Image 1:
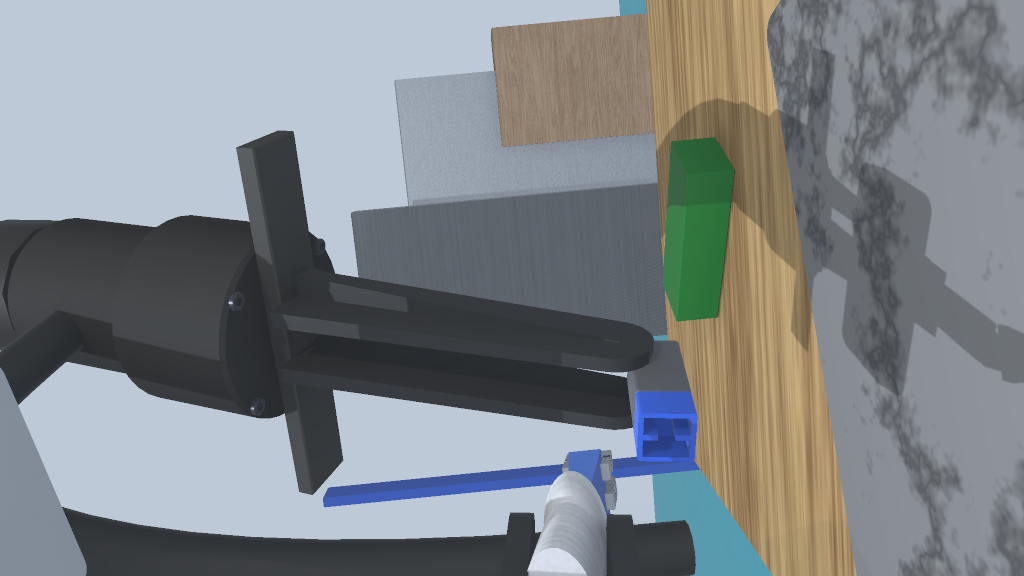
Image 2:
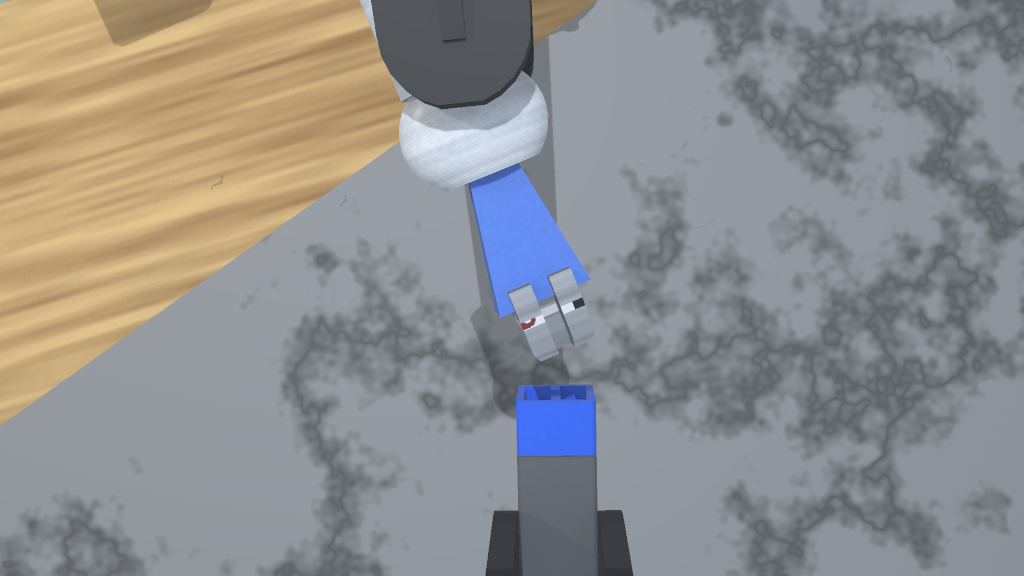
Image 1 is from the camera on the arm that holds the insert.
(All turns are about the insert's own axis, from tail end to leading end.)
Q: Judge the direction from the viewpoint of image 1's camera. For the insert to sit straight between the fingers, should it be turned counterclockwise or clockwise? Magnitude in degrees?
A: 8° clockwise
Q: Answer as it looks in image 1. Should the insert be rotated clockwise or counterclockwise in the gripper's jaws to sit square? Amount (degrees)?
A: 8° clockwise
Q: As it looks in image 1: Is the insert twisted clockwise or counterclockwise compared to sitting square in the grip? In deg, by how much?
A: 8° counterclockwise
